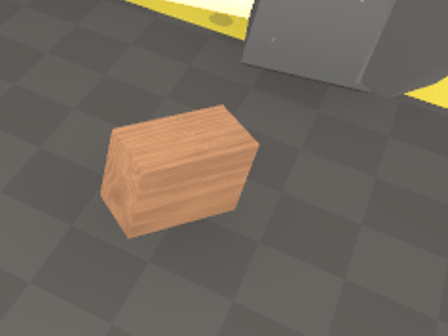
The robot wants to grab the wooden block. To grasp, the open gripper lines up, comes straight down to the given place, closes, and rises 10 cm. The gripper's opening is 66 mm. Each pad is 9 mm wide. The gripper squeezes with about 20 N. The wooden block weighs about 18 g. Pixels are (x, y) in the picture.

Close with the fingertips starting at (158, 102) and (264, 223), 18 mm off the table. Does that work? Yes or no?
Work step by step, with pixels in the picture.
Way in: clear.
The fingers overlap it by 13 mm from their tips.
Width at the pads: 22 mm
Once gripped, the pads press on it head-on.
Weight: about 18 g
Center of mass: (176, 170), 12 mm horizontally from the middle of where it's gripped
The pads can hold that.
Answer: Yes
